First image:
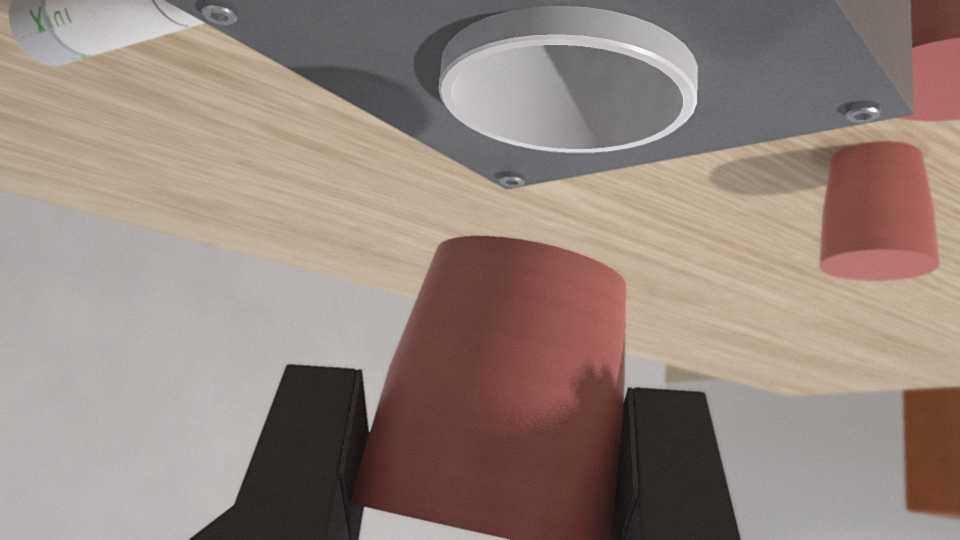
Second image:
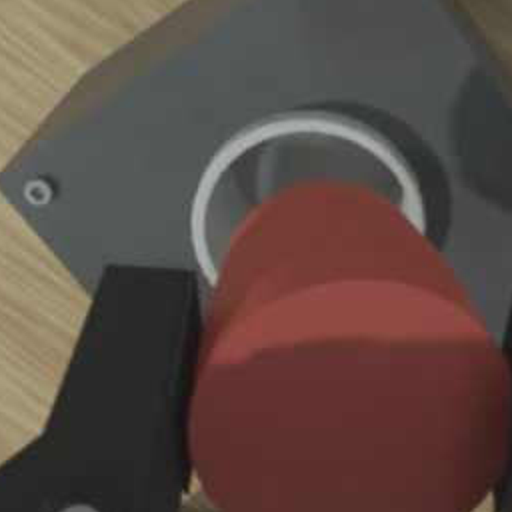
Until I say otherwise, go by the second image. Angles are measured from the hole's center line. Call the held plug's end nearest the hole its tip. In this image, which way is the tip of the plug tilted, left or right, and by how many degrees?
Left, 7 degrees
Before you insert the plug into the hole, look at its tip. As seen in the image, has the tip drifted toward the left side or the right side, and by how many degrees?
The left side, 7 degrees
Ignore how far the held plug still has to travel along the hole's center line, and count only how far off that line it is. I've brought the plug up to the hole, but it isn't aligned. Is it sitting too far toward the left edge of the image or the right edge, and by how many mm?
The right edge, 2.8 mm
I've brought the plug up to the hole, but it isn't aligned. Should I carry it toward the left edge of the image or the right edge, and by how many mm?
The left edge, 2.8 mm
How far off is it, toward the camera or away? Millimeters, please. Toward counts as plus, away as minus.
+4.5 mm
